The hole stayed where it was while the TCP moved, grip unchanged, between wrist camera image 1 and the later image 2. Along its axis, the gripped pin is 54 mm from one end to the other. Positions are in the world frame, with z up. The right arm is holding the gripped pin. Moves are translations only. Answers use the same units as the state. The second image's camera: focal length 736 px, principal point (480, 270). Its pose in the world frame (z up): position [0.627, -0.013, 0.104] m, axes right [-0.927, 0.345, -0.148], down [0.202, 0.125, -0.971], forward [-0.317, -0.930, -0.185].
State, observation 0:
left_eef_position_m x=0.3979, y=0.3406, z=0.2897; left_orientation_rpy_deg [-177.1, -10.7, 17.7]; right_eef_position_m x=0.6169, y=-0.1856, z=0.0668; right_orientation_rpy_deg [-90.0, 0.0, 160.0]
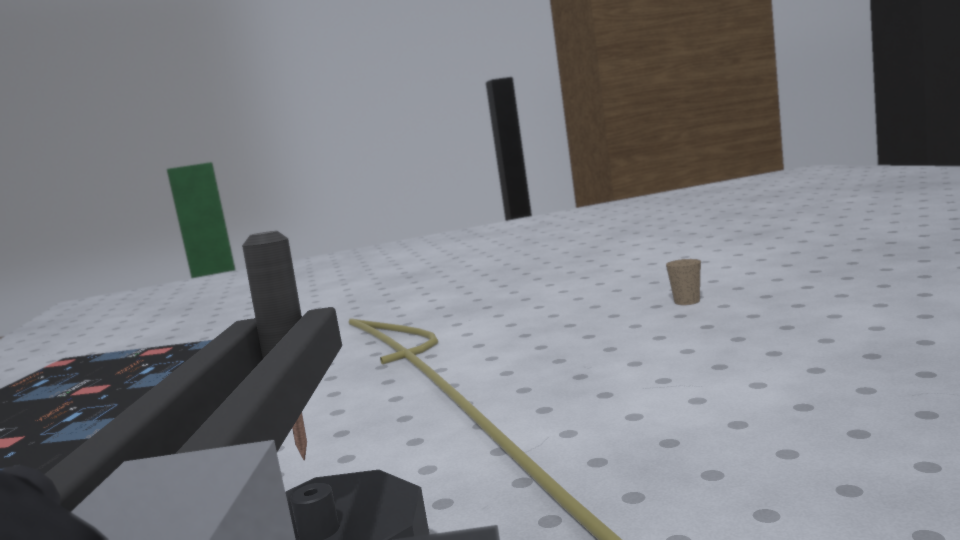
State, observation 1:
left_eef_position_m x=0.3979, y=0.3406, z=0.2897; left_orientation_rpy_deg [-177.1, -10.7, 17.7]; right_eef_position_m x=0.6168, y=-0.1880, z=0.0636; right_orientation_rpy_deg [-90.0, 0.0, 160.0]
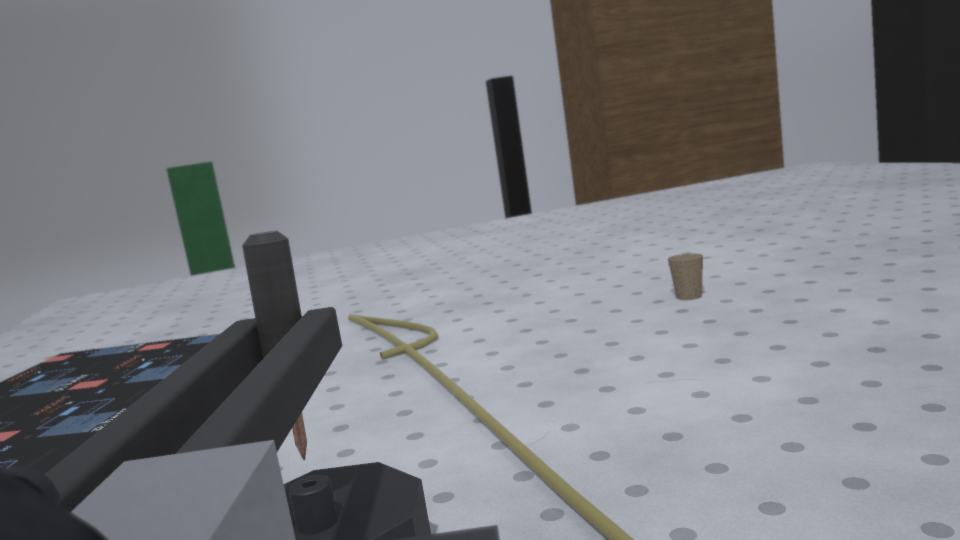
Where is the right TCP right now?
x=0.6168, y=-0.1880, z=0.0636
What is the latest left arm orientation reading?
[-177.1, -10.7, 17.7]
